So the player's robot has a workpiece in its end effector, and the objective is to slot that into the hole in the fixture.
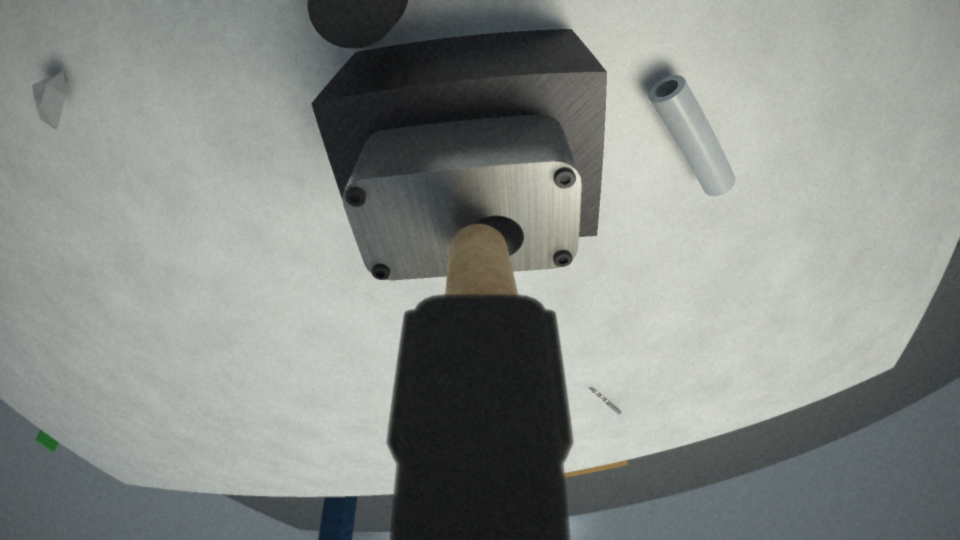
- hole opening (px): [495, 238]
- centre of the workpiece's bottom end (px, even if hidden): [478, 249]
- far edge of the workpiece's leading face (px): [479, 270]
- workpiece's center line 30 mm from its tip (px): [481, 292]
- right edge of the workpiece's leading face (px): [500, 248]
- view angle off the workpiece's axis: 22°
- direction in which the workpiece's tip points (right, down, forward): [-0.03, -0.41, 0.91]
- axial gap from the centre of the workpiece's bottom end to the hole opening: 0.66 cm
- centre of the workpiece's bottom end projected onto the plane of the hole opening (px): [478, 236]
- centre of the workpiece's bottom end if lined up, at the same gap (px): [496, 251]
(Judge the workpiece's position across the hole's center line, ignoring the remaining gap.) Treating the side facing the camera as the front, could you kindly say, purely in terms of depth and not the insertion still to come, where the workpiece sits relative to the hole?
In front of it
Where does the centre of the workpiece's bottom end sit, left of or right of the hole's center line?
left
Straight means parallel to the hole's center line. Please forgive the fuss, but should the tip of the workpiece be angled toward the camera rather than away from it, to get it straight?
Yes
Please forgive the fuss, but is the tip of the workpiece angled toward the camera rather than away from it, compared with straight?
No
